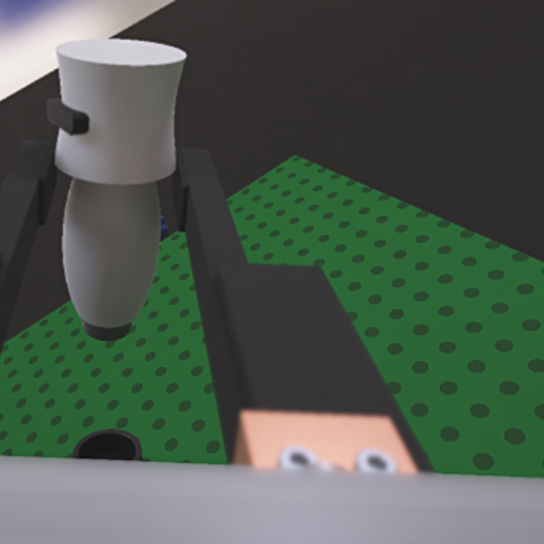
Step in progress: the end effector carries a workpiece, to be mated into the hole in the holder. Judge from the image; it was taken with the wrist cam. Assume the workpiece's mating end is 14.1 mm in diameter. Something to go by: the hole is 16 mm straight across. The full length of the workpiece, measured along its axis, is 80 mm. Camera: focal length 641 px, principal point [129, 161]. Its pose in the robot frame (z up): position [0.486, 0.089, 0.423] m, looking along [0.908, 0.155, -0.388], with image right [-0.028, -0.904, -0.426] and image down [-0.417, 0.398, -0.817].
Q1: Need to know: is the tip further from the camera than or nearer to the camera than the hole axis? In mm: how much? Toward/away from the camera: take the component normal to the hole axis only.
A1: further, 14.0 mm
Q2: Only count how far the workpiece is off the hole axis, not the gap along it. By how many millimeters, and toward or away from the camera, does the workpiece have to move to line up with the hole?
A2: 14.0 mm toward the camera.
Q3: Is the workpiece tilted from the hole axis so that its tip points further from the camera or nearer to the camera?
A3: further
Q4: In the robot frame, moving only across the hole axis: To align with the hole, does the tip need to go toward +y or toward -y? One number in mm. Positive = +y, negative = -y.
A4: 0.9
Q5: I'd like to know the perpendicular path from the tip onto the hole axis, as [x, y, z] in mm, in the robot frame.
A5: [-13.9, 0.9, 3.3]
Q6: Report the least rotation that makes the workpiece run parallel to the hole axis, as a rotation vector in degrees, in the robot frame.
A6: [-7, 6, 4]
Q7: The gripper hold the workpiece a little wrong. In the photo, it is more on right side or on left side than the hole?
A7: Right side
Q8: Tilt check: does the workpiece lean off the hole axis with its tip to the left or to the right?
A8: left
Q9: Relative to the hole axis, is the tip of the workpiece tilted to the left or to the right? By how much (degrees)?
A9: left, 7°
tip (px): [106, 327]
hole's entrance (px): [107, 451]
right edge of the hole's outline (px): [135, 447]
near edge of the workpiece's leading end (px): [108, 341]
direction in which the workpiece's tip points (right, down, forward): [-0.06, 0.93, 0.35]
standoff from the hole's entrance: 30.2 mm
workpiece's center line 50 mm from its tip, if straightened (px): [92, 158]
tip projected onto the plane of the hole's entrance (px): [114, 418]
